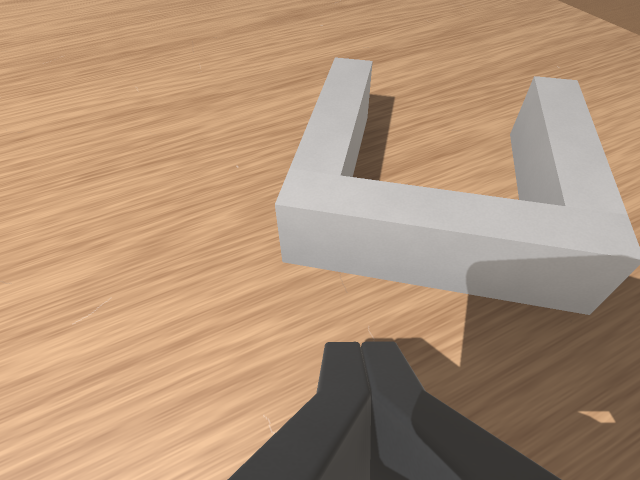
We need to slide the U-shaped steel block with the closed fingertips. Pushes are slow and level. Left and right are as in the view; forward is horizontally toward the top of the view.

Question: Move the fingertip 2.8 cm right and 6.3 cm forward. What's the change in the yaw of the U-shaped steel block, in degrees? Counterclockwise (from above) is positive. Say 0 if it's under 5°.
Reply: 0
